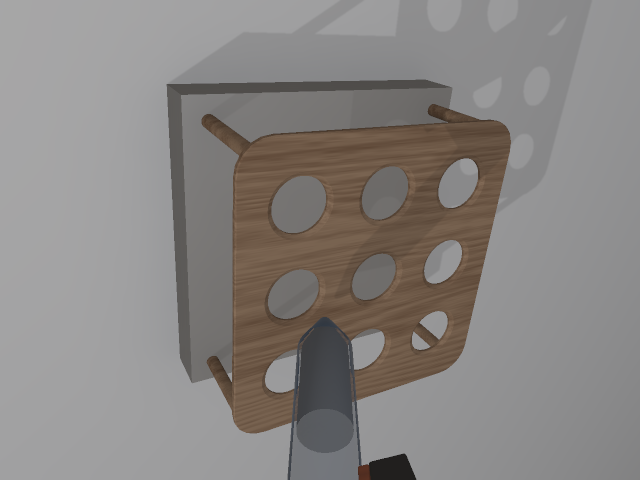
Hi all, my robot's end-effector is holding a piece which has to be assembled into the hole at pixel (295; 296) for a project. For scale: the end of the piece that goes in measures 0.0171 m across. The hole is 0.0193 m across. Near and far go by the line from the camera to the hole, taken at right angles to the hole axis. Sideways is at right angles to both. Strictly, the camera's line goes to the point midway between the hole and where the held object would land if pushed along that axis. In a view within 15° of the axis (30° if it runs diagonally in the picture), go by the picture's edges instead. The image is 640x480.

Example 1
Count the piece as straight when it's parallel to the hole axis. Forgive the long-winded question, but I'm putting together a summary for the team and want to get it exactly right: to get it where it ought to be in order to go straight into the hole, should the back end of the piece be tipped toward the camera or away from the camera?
Away

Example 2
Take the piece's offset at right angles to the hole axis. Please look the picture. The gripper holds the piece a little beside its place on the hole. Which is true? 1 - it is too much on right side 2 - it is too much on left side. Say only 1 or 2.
1

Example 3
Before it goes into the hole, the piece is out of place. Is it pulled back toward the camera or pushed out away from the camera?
Pushed out

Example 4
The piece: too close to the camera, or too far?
Too far

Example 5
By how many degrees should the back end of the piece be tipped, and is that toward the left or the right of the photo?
22°, toward the right.

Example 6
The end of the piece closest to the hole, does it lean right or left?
It leans right.

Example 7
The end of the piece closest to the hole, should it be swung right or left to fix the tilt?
It should be swung left.
